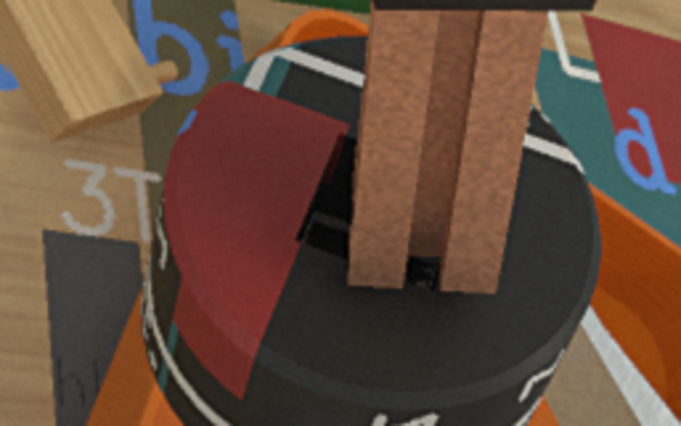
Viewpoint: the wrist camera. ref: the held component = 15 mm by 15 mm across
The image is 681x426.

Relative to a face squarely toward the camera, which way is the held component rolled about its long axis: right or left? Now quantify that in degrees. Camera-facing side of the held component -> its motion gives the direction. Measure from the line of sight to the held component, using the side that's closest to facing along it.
Right, 5.5 degrees

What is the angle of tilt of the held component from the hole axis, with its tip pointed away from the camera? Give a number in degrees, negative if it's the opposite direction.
-2.4

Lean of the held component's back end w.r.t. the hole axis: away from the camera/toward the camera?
Away

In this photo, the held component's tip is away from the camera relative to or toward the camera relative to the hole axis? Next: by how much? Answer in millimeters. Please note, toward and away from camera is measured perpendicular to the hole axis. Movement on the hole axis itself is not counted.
Toward, 3.1 mm

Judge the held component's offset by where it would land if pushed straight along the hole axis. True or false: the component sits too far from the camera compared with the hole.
False

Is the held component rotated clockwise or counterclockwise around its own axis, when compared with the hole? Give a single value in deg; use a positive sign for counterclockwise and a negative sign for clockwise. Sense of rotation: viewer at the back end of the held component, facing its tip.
14.3

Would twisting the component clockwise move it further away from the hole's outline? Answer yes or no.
No

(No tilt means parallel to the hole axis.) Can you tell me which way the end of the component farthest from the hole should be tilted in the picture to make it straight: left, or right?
Right

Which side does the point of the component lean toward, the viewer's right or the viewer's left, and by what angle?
The viewer's right, 8.4°
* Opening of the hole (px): [385, 209]
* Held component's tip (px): [422, 230]
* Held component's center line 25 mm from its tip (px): [446, 62]
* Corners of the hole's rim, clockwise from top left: [339, 132], [470, 180], [433, 291], [294, 240]
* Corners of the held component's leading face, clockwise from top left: [354, 171], [493, 180], [495, 293], [347, 284]
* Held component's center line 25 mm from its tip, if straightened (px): [480, 80]
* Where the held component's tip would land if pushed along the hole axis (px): [416, 246]
